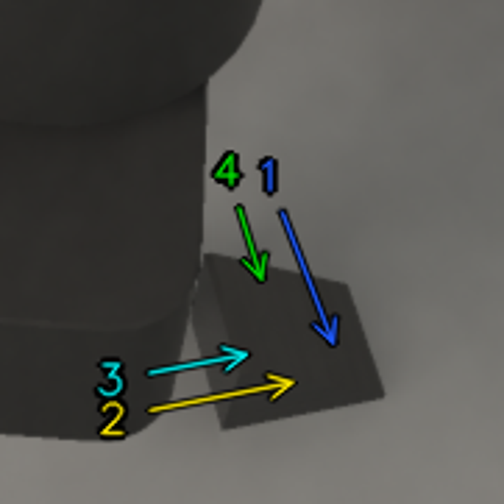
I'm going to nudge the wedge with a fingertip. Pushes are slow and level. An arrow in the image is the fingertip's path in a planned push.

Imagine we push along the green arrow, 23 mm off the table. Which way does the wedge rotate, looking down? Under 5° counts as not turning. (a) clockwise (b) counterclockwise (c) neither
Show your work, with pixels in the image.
The push goes from (239, 207) to (261, 278).
In the image, it goes mostly down.
The center of mass is at (269, 342). Projected to the push's height, it's at (275, 325).
The push's line passes through the center of mass.
Pushing down, through the center of mass, slides it with almost no turn.
Answer: c
